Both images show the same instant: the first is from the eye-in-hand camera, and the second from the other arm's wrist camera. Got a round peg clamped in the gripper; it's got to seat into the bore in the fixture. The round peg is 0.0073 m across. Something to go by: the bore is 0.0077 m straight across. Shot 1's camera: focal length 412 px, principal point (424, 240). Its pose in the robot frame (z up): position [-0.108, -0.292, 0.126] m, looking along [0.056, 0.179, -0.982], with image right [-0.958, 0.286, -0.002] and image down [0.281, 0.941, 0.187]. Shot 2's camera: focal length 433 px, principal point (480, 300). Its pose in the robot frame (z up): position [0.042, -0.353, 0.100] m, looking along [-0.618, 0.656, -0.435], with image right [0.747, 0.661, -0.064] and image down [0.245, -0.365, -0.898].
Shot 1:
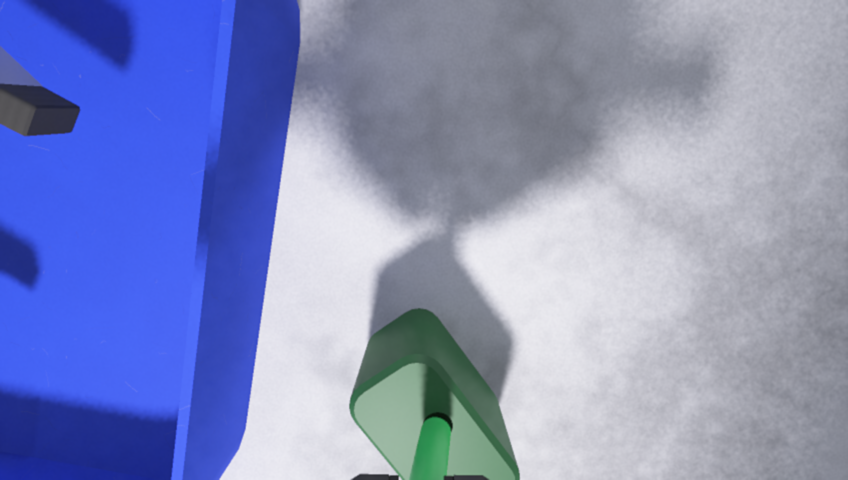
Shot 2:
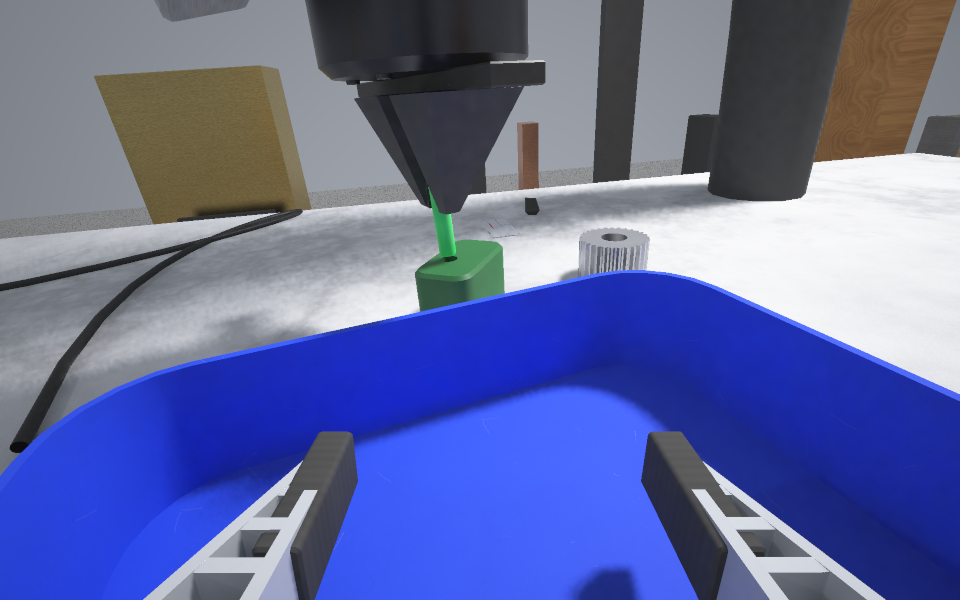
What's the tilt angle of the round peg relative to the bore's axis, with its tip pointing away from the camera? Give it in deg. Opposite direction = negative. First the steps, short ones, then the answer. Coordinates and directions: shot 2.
If it were straight, the round peg would be seen about 71° from end-on
It's seen about 62° from end-on
Its back end leans 71 - 62 = 9° closer to the camera, so its tip points farther from the camera
So: 9
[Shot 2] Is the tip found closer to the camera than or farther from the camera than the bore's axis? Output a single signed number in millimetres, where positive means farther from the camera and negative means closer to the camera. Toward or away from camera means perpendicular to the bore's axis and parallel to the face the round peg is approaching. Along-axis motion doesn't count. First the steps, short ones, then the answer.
Shot 2: tip at (447, 252), bore at (449, 258)
Shot 1: tip at (435, 432), bore at (437, 425)
Let g be the gap along the axis, d the offset away from shot 2's camera, and s the offset to the right in shot 2
s ≈ -0.3 mm
In shot 2 it looks 2.7 mm out along the axis: 0.94 g + 0.34 d = 2.7
In shot 1 it looks -0.5 mm across the axis (right is positive): 0.87 d - 0.48 s = -0.5
Solving: g = 3.1 mm, d = -0.7 mm
So: -0.7
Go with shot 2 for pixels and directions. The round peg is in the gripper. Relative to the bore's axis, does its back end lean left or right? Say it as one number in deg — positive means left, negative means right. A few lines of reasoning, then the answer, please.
Tip at (447, 252)
10 mm back along its center line: (444, 232)
If it were straight, that would be at (445, 230)
The difference has a component of 1.0 px left
At about 2.33 px/mm, that's 1.0 / 2.33 = 0.4 mm
Its back end leans asin(0.4 / 10) = 2° that way, so its tip points right
So: 2
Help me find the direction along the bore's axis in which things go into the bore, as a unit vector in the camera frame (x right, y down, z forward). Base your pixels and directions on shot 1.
[0.00, -0.19, 0.98]
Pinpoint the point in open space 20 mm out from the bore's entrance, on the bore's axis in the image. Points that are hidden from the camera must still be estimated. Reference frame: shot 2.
(444, 214)
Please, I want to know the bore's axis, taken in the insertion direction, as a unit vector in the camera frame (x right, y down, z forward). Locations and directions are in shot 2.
[0.06, 0.90, 0.43]
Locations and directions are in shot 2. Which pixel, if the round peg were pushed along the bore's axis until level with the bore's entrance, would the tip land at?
(448, 259)
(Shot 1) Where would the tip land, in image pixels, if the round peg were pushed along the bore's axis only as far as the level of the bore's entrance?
(435, 423)
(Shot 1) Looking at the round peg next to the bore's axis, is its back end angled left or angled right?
left
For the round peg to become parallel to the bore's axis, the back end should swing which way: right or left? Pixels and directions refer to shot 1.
right
